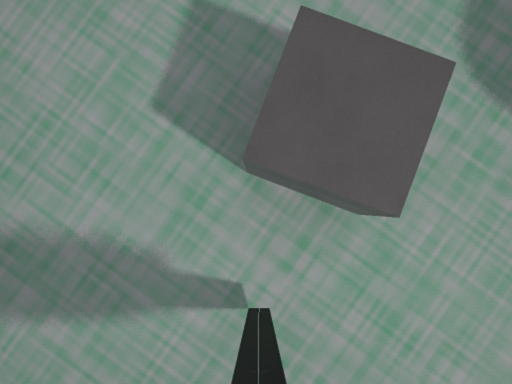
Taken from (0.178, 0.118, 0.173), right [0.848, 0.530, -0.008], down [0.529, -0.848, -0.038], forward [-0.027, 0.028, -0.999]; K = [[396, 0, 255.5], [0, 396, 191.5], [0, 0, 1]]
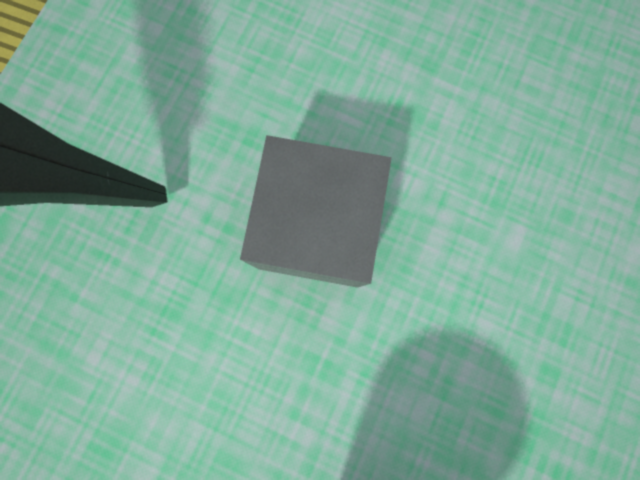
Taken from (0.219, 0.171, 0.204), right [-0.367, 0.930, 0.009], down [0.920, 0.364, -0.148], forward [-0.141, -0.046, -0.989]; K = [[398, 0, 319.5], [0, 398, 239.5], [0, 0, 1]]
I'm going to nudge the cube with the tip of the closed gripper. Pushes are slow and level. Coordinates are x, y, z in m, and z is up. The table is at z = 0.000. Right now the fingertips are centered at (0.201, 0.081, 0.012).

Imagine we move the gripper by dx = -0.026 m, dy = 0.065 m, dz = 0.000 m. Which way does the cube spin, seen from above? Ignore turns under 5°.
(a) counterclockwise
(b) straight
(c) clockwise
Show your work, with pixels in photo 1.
The push goes from (258, 316) to (288, 146).
In photo 1, it goes mostly up.
The center of mass is at (333, 127). Projected to the push's height, it's at (327, 133).
The push's line passes left of the center of mass.
Pushing up, left of the center of mass, turns it clockwise.
Answer: c

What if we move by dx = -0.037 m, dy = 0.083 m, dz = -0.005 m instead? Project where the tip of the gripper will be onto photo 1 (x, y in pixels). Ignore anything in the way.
(289, 97)
